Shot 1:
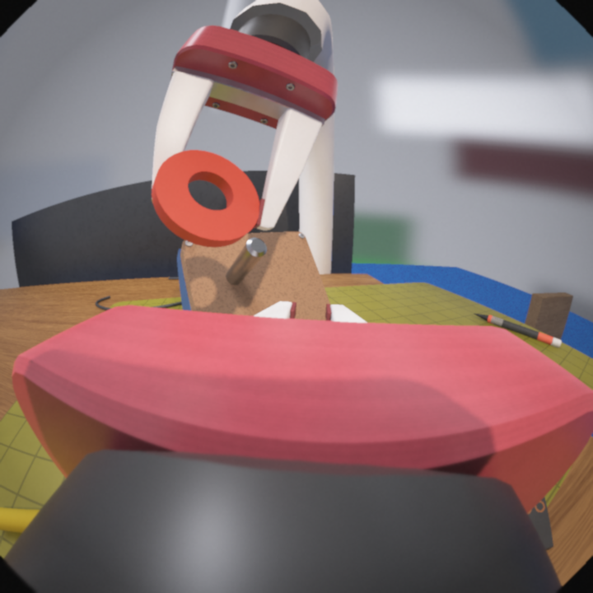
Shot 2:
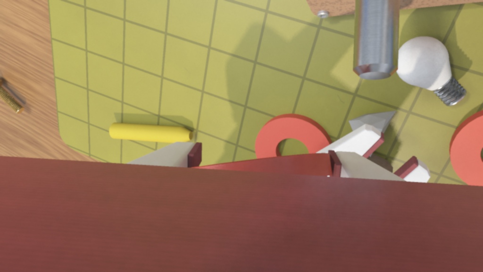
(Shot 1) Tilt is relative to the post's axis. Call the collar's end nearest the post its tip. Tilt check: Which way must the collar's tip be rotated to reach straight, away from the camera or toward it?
The tip must be rotated 4° away from the camera.
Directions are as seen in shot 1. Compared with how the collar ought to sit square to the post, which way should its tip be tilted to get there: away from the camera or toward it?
Away from the camera
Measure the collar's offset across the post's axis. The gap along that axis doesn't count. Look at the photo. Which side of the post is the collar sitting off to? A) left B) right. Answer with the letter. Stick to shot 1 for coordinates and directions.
A
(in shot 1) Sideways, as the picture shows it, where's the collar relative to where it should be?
Too far left
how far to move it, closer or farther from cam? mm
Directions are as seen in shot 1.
farther, 12.7 mm
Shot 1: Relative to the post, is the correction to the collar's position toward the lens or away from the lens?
Away from the lens
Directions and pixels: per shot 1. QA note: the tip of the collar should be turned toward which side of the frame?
Right
